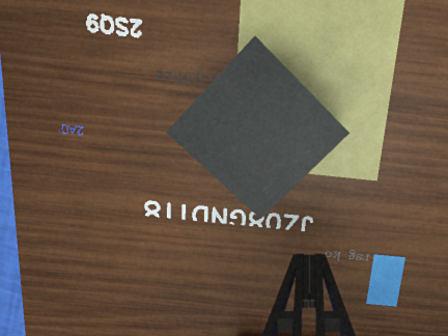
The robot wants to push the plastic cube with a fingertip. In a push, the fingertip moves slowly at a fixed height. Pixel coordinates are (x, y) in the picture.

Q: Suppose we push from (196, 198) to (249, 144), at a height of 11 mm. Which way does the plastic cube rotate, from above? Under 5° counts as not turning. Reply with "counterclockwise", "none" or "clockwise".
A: none
